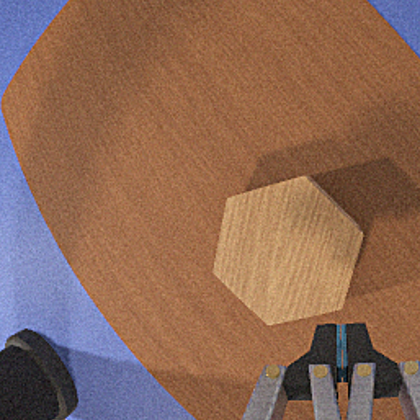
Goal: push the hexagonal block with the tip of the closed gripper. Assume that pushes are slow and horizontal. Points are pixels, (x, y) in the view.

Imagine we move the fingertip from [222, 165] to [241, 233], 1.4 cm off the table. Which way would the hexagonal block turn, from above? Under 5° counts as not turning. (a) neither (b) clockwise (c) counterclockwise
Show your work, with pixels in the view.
In the view, it goes mostly down.
The center of mass is at [288, 249].
The push's line passes left of the center of mass.
Pushing down, left of the center of mass, turns it counterclockwise.
Answer: c
